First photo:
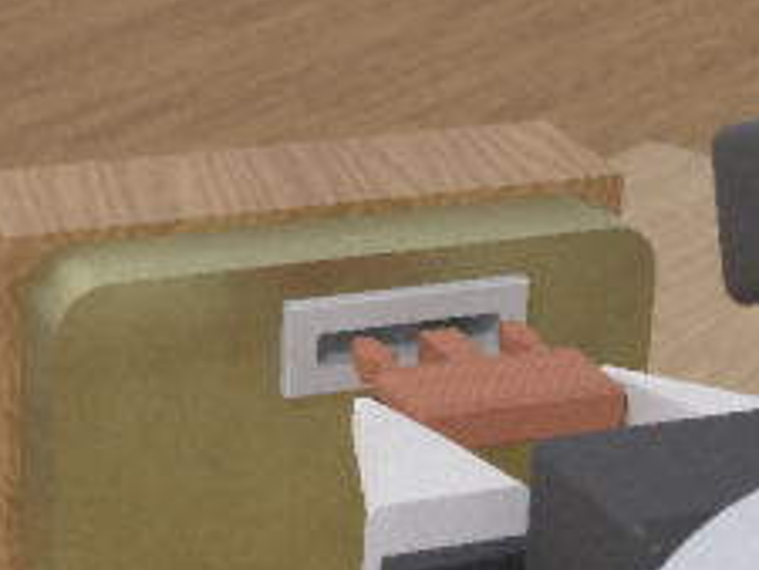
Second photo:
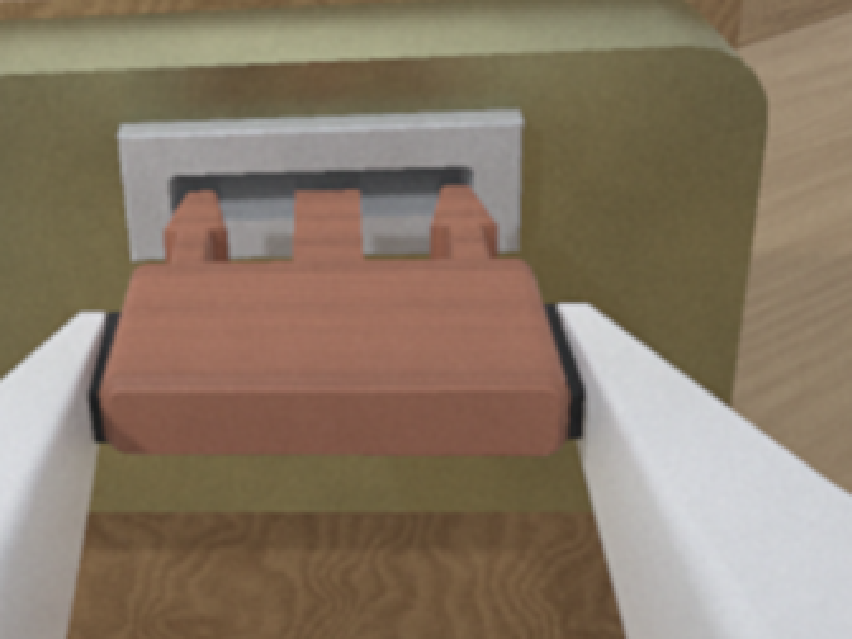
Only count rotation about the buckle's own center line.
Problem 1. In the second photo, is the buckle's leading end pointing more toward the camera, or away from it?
Away

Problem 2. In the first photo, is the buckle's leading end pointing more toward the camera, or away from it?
Away
